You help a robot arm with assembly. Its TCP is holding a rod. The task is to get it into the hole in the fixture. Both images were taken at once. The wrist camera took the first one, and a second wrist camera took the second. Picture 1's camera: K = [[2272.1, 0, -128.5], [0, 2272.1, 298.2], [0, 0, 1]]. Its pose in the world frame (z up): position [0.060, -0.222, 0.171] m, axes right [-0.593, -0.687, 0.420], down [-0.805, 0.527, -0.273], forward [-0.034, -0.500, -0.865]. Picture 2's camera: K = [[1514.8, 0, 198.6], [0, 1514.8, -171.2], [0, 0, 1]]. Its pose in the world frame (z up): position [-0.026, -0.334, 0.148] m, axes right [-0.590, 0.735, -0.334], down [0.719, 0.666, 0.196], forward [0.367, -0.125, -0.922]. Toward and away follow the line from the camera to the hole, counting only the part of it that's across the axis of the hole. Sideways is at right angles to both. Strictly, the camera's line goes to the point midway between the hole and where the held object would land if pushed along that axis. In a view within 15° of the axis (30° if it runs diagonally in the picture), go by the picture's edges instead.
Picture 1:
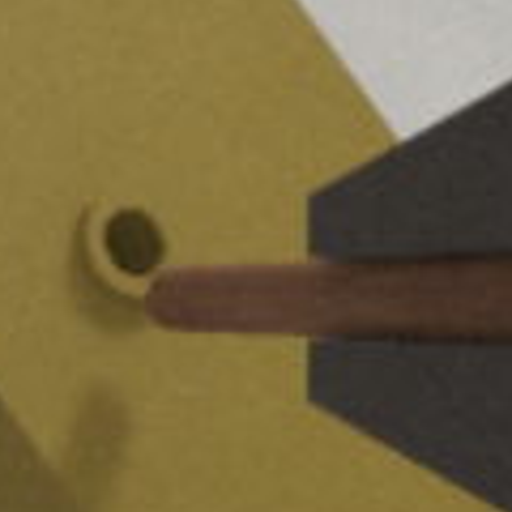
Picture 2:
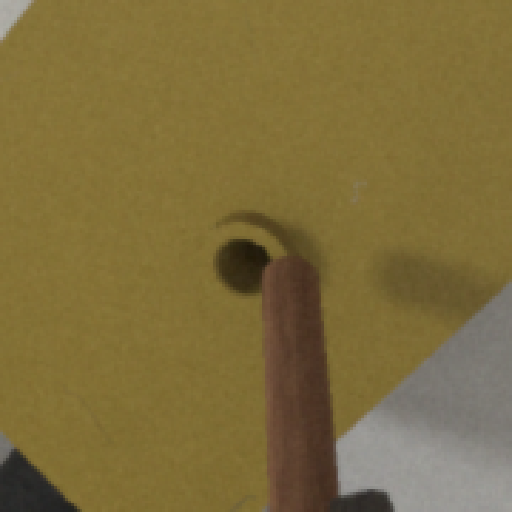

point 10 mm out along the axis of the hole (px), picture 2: (206, 326)
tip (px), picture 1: (175, 298)
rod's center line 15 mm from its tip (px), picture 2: (298, 402)
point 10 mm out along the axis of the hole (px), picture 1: (209, 201)
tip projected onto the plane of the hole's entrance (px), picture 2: (302, 258)
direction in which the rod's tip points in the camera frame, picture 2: [0.02, -0.31, 0.95]
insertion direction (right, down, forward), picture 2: [0.33, -0.20, 0.92]
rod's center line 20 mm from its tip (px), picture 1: (293, 298)
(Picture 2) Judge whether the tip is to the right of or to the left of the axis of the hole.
right
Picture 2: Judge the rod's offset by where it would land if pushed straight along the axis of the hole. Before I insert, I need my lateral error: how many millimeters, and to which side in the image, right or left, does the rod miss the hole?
4 mm, right
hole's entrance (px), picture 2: (245, 268)
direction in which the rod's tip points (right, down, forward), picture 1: [-0.25, 0.00, 0.97]
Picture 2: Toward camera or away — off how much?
4 mm toward the camera.
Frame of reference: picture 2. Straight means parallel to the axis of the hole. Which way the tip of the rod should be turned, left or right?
It should be turned to the right.
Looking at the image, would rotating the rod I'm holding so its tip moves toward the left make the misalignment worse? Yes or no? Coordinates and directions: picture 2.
Yes
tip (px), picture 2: (290, 278)
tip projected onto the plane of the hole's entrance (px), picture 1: (148, 312)
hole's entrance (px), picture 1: (135, 242)
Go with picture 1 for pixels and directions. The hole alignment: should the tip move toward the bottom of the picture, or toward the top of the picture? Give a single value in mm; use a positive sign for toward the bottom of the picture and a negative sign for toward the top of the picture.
-5
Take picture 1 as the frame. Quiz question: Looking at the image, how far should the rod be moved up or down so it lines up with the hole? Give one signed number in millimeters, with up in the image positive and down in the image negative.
+5 mm
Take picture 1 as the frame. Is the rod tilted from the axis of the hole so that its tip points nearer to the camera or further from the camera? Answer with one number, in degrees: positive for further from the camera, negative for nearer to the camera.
17
